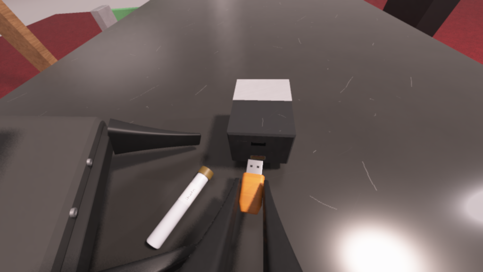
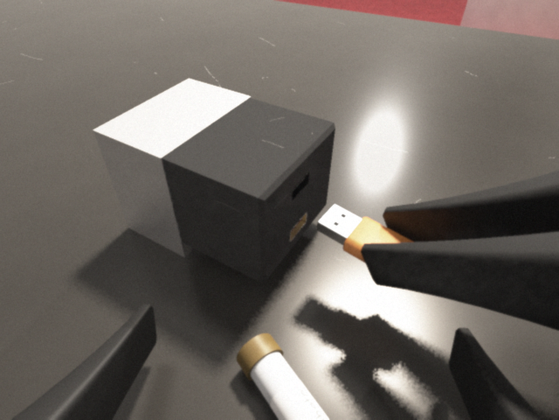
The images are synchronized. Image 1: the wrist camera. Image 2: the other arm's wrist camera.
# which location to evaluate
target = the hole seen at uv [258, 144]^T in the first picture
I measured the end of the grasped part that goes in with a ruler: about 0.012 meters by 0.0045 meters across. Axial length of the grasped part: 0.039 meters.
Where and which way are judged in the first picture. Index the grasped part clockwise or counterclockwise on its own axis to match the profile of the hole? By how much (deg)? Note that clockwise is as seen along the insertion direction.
Counterclockwise, 1 deg
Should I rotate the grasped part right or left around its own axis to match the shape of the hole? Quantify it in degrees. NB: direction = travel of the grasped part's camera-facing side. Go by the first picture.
Left, 1 deg
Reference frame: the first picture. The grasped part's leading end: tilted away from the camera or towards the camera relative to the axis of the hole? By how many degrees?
Towards, 6 deg
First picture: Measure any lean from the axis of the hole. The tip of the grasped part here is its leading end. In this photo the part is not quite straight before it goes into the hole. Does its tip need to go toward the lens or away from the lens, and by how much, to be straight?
Away from the lens, 6°
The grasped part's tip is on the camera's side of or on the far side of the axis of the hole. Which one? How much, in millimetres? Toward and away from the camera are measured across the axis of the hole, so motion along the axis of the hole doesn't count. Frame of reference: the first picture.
Far side, 8.3 mm
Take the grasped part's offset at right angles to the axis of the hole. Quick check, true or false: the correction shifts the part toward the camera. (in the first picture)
True
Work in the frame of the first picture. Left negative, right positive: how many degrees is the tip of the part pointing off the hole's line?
4°
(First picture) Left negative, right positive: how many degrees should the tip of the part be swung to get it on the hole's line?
-4°
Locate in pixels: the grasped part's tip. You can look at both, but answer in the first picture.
[255, 161]
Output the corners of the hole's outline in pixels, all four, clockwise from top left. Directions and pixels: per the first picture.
[250, 141], [265, 142], [265, 146], [250, 145]
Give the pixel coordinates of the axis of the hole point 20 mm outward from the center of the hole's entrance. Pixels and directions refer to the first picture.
[257, 165]
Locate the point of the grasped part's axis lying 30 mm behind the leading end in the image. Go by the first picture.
[250, 198]
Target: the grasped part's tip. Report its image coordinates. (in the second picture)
[325, 216]
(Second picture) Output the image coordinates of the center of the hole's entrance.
[300, 185]
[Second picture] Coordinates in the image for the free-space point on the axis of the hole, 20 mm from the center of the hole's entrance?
[351, 205]
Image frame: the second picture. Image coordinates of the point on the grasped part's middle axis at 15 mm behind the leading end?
[361, 236]
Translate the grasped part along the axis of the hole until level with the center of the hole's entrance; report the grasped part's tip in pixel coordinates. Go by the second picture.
[297, 205]
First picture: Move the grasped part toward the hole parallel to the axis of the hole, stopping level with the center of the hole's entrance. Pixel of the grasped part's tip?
[256, 149]
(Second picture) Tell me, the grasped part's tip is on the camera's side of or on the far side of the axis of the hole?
Far side
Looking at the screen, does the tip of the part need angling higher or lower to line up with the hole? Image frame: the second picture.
Lower
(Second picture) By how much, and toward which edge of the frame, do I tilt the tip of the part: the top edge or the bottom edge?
7° toward the bottom edge
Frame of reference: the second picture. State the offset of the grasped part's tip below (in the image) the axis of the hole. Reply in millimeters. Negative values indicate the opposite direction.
7.2
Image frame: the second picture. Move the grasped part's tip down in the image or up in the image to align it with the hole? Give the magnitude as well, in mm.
Up, 7.2 mm
